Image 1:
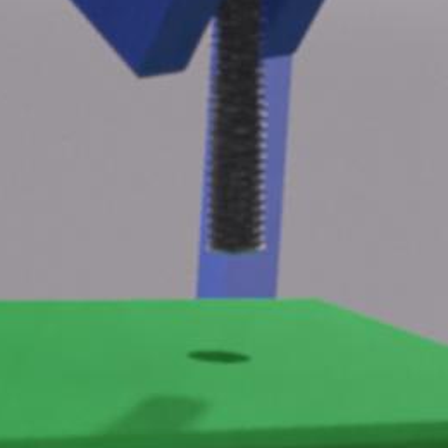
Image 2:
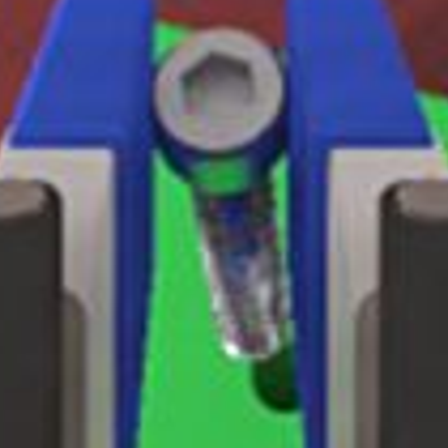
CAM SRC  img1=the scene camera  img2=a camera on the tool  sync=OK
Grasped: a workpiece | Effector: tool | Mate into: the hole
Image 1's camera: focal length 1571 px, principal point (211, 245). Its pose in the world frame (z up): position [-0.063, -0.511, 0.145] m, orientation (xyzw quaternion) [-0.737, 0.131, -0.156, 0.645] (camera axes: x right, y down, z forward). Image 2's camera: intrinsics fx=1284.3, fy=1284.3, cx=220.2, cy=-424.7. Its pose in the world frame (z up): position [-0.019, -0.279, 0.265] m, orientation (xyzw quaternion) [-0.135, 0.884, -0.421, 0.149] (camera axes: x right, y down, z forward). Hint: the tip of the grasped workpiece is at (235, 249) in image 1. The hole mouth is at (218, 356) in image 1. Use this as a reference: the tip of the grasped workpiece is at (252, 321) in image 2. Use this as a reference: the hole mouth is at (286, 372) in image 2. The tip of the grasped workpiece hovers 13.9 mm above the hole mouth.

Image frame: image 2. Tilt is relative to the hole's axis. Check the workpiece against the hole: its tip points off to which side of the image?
Left
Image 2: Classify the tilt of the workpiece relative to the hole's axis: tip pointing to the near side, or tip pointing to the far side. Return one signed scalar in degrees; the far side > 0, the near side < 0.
1
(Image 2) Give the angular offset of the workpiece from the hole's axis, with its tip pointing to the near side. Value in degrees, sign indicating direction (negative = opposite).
-1
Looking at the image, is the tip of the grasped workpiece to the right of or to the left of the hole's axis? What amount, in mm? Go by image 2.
left, 1.9 mm
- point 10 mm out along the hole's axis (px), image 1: (223, 280)
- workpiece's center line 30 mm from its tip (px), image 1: (238, 13)
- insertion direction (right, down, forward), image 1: [-0.06, 0.99, 0.12]
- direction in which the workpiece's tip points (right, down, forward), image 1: [-0.01, 0.99, 0.17]
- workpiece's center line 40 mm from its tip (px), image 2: (223, 122)
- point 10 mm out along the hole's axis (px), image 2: (275, 334)
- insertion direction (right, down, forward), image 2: [0.15, 0.79, 0.60]
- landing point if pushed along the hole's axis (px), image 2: (269, 375)
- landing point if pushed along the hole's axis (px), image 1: (228, 355)
